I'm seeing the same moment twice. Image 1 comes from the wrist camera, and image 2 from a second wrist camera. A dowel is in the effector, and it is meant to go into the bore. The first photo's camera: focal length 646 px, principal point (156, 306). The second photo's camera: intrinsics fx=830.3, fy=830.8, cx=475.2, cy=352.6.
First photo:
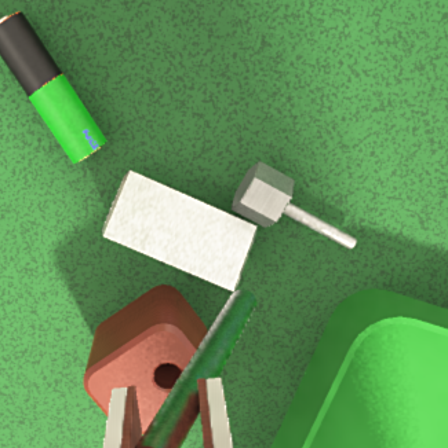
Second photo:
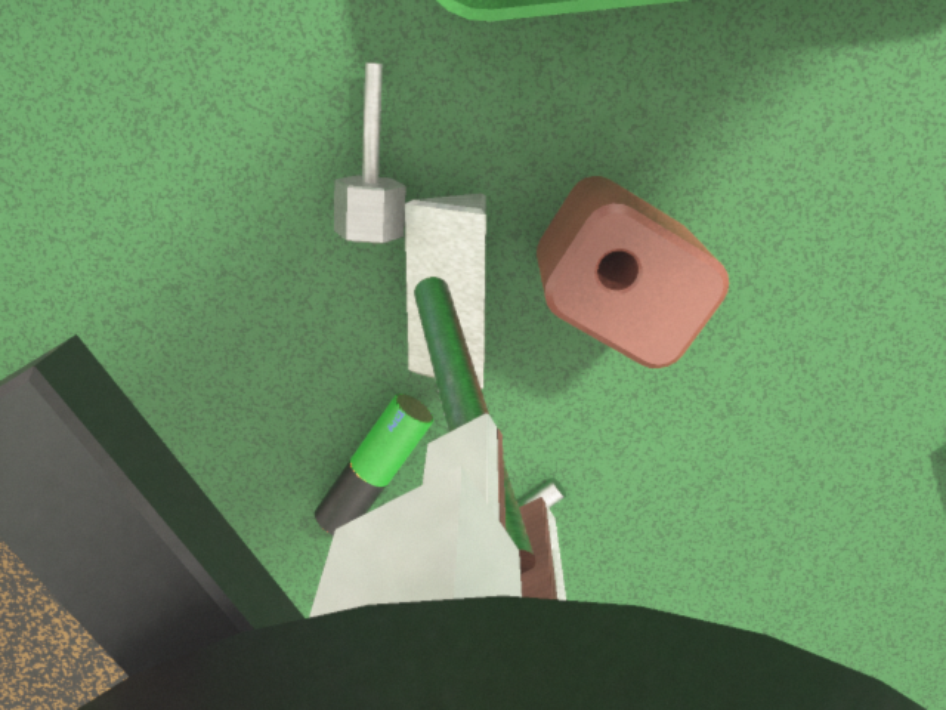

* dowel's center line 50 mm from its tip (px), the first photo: (187, 397)

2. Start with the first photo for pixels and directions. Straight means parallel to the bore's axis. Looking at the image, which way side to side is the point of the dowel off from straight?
Right

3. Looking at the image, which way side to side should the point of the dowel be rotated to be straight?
Left
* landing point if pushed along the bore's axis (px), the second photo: (439, 256)
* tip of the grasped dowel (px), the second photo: (431, 291)
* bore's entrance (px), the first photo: (168, 377)
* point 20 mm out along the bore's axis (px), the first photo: (168, 406)
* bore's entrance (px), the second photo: (618, 271)
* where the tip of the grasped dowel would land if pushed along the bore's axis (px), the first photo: (233, 269)
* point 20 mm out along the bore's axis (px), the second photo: (631, 296)

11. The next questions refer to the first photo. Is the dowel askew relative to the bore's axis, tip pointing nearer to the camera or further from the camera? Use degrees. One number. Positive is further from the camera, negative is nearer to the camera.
-2

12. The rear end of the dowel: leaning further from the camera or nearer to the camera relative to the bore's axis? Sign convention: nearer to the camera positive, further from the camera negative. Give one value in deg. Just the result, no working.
-2
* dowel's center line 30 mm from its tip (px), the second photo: (457, 380)
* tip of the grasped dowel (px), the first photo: (243, 301)

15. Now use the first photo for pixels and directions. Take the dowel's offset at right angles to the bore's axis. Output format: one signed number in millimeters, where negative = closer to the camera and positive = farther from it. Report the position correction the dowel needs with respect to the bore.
36
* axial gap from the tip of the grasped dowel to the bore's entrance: 29 mm
